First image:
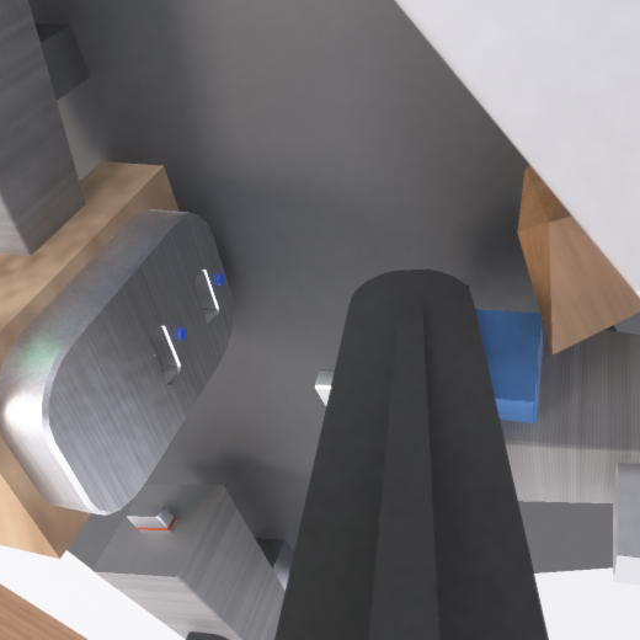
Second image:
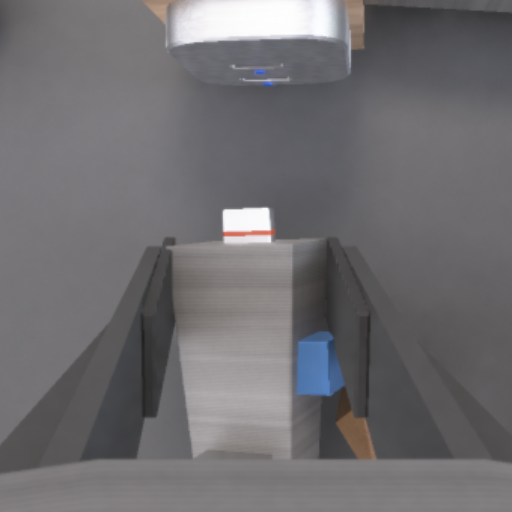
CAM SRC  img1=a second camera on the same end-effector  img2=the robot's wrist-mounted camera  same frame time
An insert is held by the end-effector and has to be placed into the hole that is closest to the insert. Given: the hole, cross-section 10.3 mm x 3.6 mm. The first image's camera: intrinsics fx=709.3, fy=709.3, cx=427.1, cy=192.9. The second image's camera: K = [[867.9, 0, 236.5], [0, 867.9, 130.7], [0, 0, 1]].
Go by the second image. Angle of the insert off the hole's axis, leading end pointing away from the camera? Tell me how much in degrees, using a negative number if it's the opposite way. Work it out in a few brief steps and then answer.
If it were straight, the insert would be seen about 88° from end-on
It's seen about 90° from end-on
Its rear end leans 90 - 88 = 2° away from the camera, so its leading end points toward the camera
Answer: -2
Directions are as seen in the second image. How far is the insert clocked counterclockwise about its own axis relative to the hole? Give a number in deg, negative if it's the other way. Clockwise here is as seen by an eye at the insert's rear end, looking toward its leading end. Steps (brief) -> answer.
Across its leading end, its midline runs from (225, 209) to (270, 207)
Matched to the hole, that would run from (223, 209) to (272, 207)
So it's rolled about 14° counterclockwise
Answer: 14
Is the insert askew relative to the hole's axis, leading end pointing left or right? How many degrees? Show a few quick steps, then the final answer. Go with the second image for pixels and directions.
Leading end at (247, 208)
30 mm back along its center line: (254, 369)
If it were straight, that would be at (248, 370)
The difference has a component of 6.2 px right
At about 5.35 px/mm, that's 6.2 / 5.35 = 1.2 mm
Its rear end leans asin(1.2 / 30) = 2° that way, so its leading end points left
Answer: 2° left
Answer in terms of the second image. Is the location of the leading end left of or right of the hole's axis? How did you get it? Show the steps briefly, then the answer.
Leading end at (247, 208), hole at (256, 66)
Gap along the axis ≈ 27.8 mm
Pushed straight in, it lands at (247, 65)
Its miss has a component of 8.9 px left
Scale that way ≈ 5.12 px/mm
Offset = 8.9 / 5.12 = 1.7 mm
Answer: left
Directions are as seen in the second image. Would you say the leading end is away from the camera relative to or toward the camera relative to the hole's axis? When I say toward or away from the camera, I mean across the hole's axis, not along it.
toward
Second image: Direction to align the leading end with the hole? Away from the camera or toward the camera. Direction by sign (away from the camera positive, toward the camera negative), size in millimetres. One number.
1.0
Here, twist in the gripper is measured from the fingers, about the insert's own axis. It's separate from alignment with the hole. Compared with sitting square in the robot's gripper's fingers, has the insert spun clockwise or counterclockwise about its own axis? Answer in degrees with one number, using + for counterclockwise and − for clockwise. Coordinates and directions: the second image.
23
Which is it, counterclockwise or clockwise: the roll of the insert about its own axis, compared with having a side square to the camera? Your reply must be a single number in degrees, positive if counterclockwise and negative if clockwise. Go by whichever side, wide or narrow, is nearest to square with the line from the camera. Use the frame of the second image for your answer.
22
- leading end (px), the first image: (325, 392)
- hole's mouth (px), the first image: (166, 355)
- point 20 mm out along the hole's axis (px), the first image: (279, 372)
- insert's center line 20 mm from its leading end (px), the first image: (453, 403)
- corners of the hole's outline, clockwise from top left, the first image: (162, 325), (180, 368), (169, 385), (150, 341)
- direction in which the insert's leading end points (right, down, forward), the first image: [-0.97, -0.02, 0.23]
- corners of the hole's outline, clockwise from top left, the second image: (229, 65), (281, 63), (283, 67), (232, 69)
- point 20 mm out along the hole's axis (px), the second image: (256, 168)
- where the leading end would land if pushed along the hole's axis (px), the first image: (164, 368)
